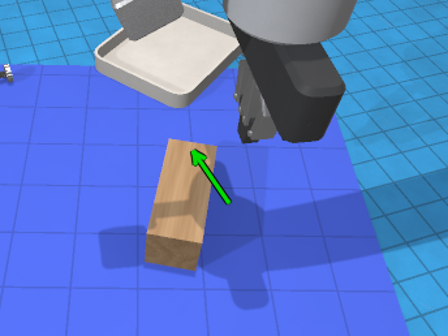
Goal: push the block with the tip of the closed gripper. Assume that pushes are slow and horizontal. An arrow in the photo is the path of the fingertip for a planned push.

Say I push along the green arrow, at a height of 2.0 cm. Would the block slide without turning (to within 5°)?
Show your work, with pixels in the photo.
The push goes from (228, 202) to (193, 152).
In the photo, it goes mostly up.
The center of mass is at (181, 202).
The push's line passes right of the center of mass.
Pushing up, right of the center of mass, turns it counterclockwise.
Answer: No.
